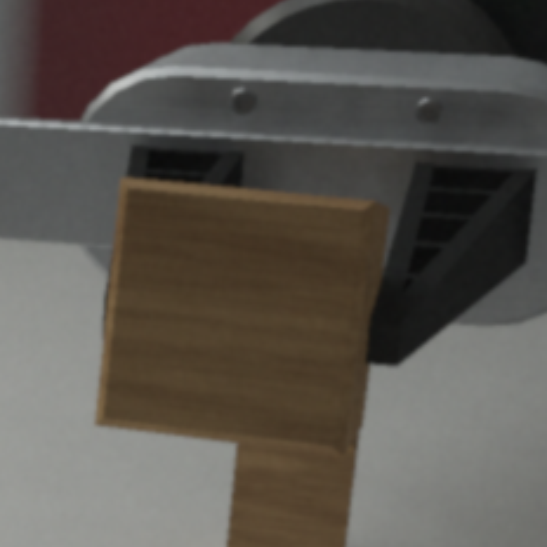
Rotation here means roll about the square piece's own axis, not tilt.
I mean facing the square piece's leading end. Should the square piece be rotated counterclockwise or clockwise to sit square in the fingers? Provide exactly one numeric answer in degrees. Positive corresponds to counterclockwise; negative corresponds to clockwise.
2

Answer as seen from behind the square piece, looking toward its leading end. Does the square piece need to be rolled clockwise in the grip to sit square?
Yes
